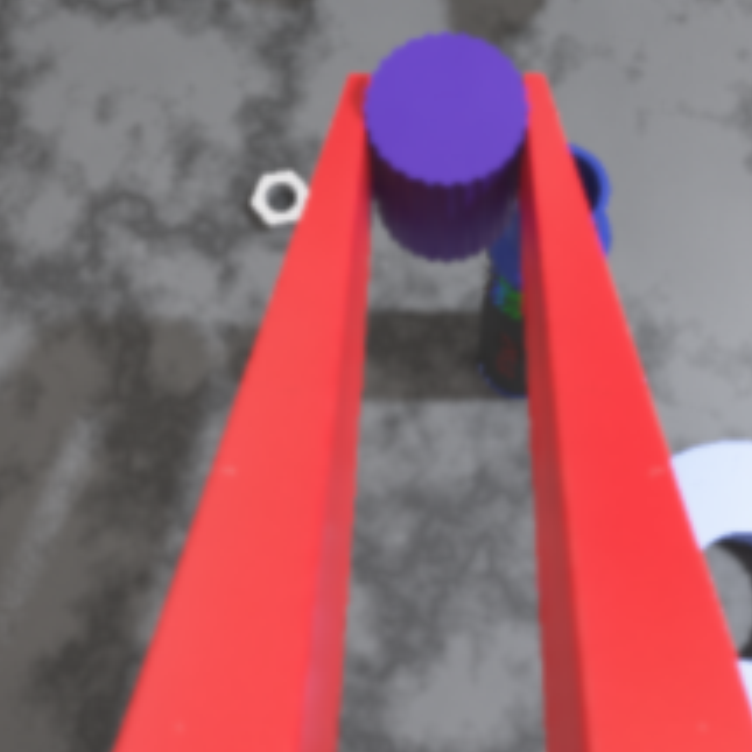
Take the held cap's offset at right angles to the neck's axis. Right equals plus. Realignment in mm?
14 mm

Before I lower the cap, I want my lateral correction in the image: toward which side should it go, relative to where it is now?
The right.

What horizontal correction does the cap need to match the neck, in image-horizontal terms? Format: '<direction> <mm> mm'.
right 14 mm

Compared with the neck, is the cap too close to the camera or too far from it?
Too close

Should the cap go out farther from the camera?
Yes
